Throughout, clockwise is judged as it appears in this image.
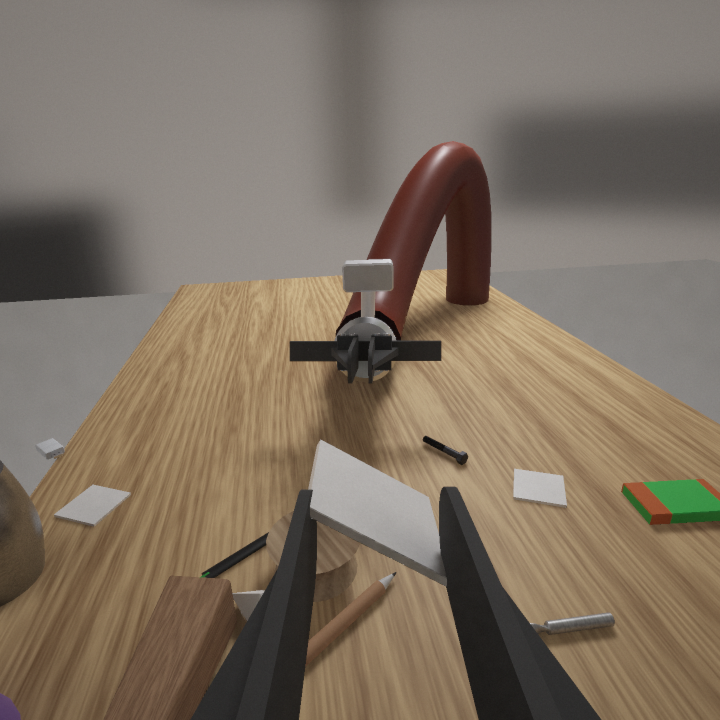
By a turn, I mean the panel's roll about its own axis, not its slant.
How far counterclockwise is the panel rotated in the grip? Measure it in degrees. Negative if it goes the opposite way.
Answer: -31
